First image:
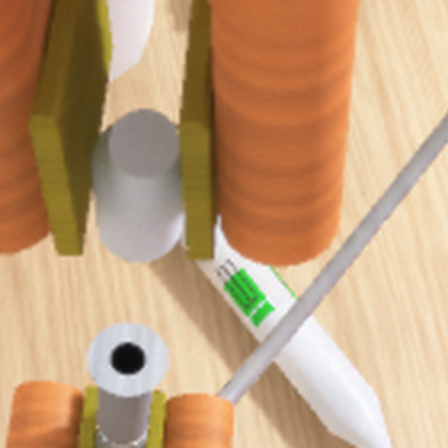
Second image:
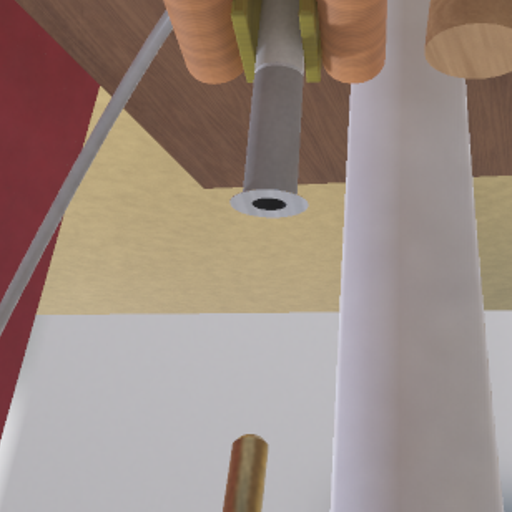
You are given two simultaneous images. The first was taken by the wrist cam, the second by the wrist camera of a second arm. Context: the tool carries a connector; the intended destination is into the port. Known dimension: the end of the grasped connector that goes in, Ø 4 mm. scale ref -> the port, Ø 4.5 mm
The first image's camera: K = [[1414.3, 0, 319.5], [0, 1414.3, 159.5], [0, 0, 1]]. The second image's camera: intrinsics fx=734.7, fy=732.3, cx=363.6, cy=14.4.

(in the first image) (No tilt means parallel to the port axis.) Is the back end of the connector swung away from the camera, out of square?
No
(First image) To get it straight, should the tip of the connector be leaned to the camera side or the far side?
Lean it 21° to the camera side.
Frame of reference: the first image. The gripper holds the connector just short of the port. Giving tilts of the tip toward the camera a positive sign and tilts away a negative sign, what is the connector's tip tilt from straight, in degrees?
-21°
